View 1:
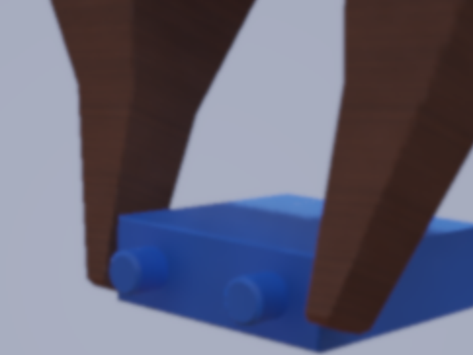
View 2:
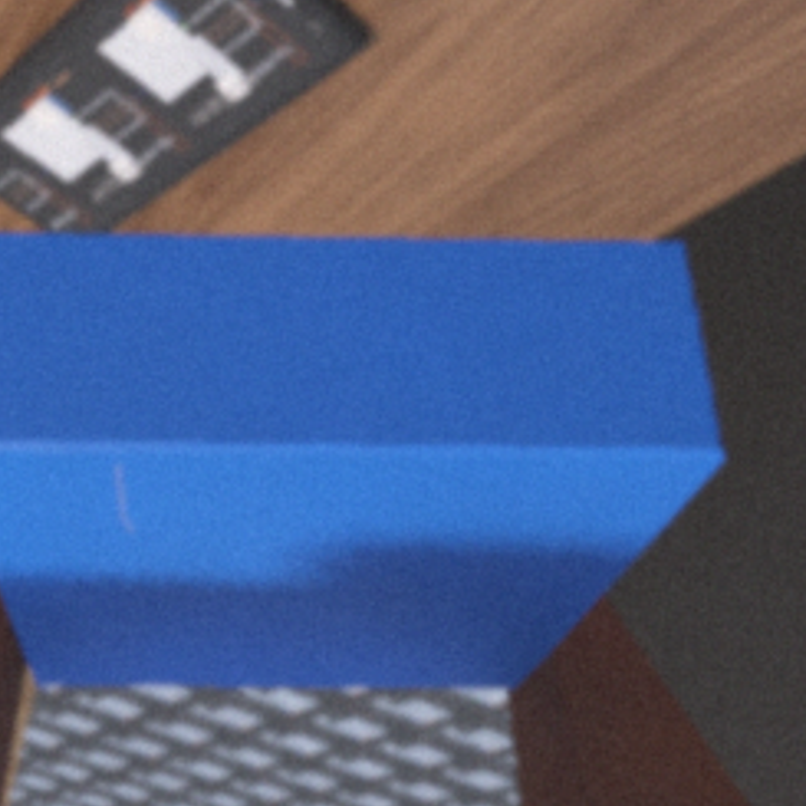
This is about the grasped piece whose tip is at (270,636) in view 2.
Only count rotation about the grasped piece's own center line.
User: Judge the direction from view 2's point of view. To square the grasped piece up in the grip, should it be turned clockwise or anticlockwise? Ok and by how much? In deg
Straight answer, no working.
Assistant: clockwise, 4 deg
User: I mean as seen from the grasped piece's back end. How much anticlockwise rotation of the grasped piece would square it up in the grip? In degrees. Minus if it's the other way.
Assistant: -4
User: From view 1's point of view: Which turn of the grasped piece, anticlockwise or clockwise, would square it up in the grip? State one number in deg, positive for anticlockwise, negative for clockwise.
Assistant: 4
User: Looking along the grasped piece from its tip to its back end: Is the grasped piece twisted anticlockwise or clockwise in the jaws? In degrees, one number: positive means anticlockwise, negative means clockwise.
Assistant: -4
